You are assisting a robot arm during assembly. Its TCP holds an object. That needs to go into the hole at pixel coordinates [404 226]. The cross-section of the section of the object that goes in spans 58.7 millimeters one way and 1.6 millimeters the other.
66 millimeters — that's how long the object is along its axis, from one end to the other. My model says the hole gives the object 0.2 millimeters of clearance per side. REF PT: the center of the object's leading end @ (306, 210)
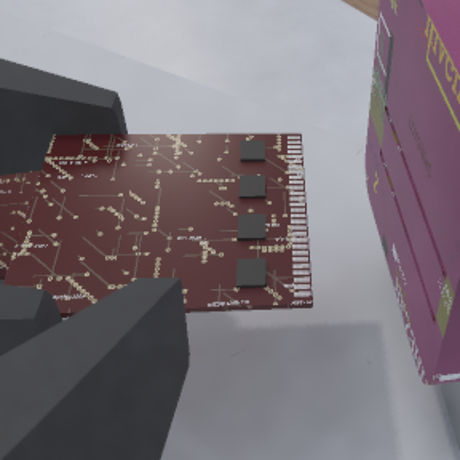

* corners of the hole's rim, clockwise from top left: (380, 149), (435, 318), (434, 324), (380, 155)
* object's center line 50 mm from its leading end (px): (96, 214)
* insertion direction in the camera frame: [0.98, -0.08, 0.18]
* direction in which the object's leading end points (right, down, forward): [0.99, -0.02, 0.13]
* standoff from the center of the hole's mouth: 24 mm
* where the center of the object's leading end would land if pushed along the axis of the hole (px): (398, 202)
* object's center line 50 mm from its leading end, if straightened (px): (94, 227)
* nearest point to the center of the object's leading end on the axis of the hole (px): (310, 234)
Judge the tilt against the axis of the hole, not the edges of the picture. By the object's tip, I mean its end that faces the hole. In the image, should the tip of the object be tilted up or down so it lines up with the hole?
up
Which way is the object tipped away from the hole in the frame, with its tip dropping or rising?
dropping
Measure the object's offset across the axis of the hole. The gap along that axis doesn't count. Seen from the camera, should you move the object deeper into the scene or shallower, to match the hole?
Shallower
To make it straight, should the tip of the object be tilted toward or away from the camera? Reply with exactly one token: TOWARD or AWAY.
AWAY
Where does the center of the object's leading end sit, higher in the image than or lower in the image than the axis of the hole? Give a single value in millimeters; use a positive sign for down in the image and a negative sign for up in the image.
-6
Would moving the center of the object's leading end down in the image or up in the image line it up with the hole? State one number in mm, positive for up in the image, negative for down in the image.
-6
